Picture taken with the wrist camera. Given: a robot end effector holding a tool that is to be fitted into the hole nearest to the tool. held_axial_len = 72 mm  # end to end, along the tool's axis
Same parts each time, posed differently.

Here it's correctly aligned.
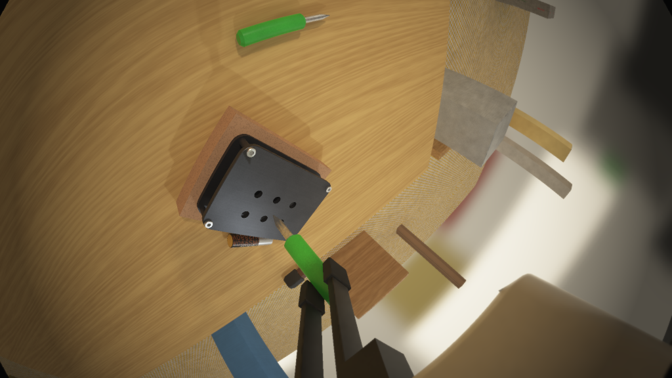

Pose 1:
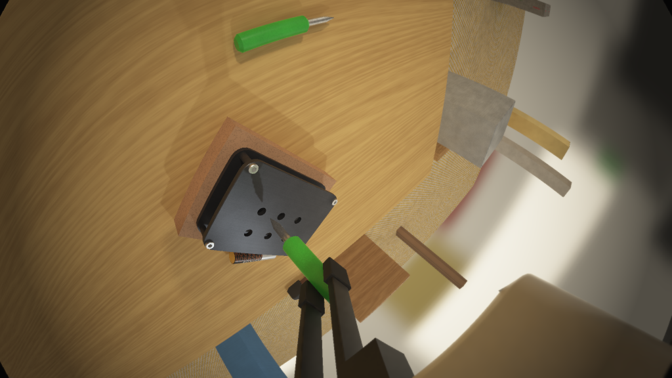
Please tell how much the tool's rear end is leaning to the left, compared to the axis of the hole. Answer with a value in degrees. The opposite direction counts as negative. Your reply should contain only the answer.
-1.5

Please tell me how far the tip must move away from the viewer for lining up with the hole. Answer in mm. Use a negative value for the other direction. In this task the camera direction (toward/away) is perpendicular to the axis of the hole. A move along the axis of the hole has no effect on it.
-1.6

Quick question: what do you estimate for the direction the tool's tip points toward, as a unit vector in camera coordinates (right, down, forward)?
[-0.65, -0.52, 0.55]

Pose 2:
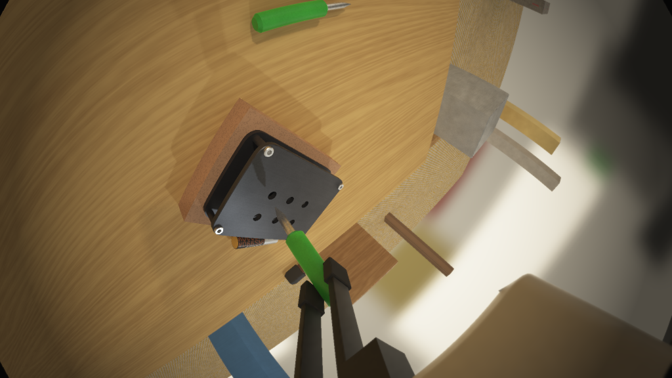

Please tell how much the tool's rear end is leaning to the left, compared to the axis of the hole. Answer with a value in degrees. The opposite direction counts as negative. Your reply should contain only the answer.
5.8

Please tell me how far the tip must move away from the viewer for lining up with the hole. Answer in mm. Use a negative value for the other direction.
1.2

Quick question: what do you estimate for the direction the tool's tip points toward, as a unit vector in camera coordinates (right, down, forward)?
[-0.57, -0.66, 0.48]

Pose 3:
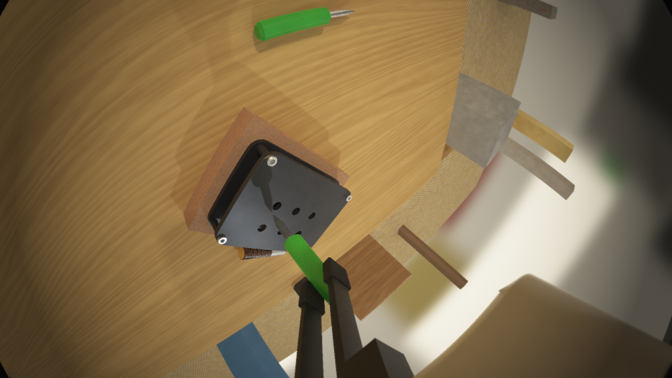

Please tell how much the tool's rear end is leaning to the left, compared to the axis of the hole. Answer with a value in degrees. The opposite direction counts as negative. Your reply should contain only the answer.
0.0

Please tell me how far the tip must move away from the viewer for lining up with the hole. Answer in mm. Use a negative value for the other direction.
-3.0

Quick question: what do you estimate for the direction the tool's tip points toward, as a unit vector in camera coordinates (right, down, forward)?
[-0.62, -0.56, 0.55]

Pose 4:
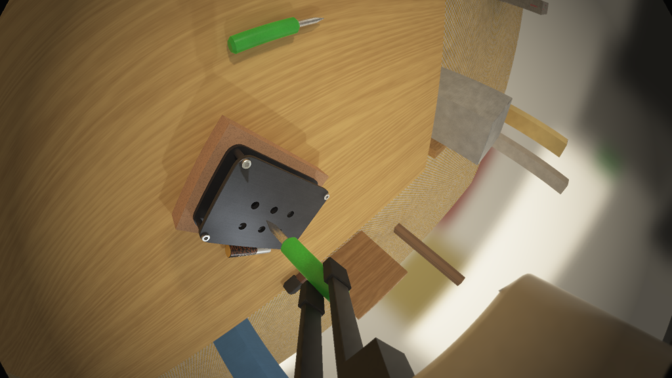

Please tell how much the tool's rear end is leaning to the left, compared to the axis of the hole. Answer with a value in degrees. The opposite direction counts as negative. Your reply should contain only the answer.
-4.0

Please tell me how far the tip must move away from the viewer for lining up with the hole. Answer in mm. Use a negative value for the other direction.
1.1

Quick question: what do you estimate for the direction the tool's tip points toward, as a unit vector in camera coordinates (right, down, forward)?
[-0.69, -0.51, 0.52]

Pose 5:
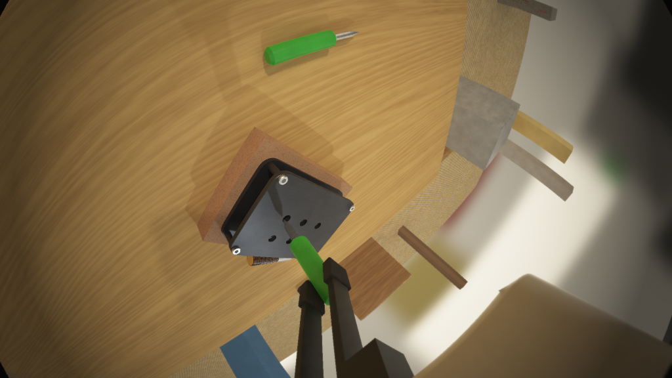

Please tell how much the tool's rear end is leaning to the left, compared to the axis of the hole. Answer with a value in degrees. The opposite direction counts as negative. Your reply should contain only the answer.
3.8

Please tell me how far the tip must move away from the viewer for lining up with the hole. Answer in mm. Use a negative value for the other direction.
3.4

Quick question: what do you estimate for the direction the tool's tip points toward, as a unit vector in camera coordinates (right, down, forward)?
[-0.52, -0.48, 0.71]
